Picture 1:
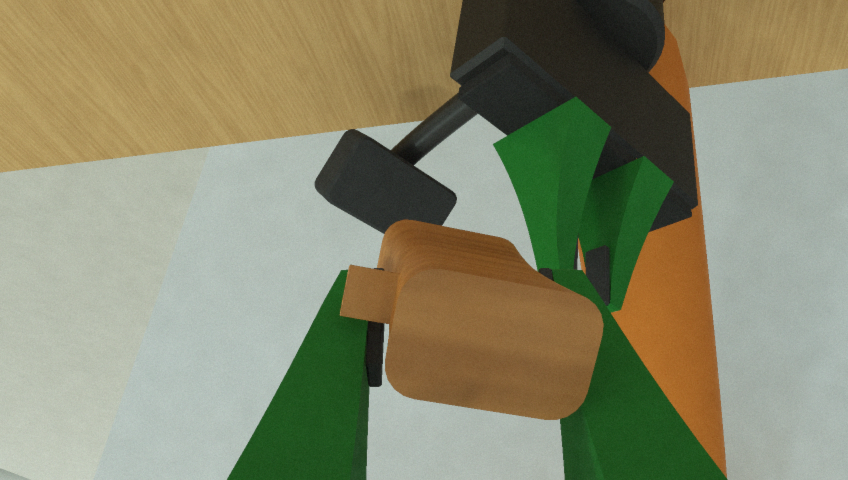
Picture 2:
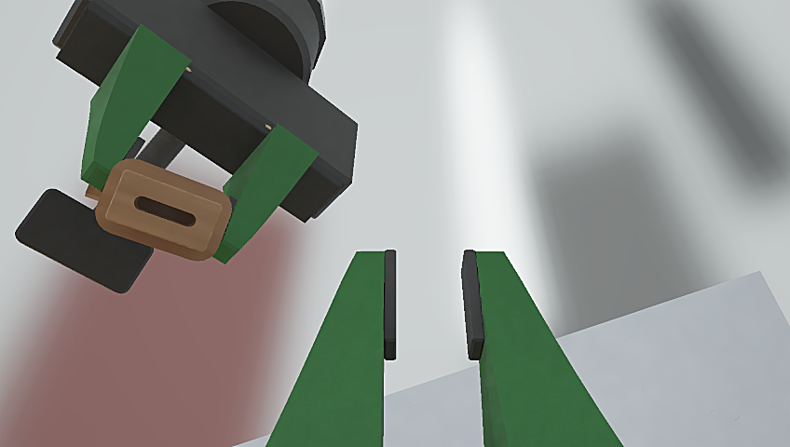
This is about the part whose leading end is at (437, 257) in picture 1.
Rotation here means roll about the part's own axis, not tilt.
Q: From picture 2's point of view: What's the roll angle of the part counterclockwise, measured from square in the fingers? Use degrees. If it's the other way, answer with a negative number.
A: 12
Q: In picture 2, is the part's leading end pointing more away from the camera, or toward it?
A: toward
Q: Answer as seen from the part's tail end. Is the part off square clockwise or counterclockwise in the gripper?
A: clockwise
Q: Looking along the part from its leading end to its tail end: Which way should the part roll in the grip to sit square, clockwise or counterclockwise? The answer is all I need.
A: clockwise
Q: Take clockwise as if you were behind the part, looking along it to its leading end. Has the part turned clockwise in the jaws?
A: yes
